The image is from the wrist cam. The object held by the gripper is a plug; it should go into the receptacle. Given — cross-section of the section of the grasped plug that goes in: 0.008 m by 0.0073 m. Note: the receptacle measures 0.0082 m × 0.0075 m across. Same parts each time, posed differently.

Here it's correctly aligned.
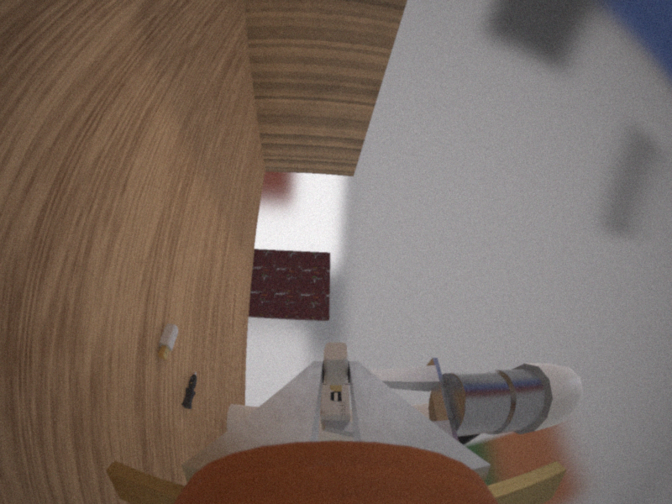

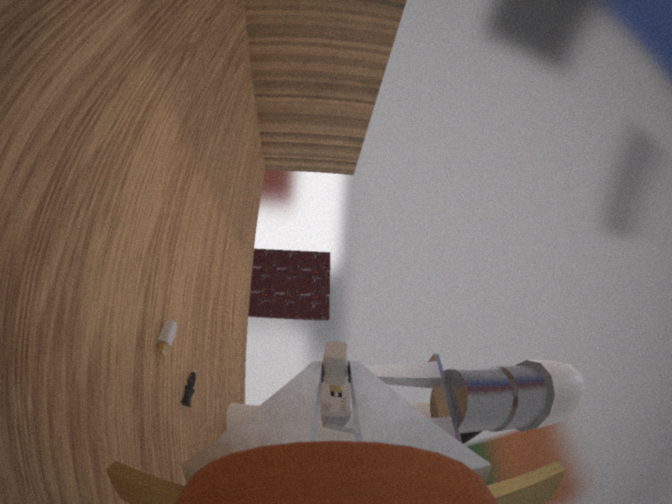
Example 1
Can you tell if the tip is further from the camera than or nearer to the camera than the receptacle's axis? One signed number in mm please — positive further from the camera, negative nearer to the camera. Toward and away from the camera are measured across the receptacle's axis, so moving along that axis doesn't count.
-1.8

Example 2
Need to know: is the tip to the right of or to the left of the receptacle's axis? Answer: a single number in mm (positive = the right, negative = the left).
-0.1

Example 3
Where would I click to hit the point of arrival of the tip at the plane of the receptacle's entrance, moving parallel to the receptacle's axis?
(336, 394)

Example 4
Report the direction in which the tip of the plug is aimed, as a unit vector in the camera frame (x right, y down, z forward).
[0.01, 0.85, 0.52]
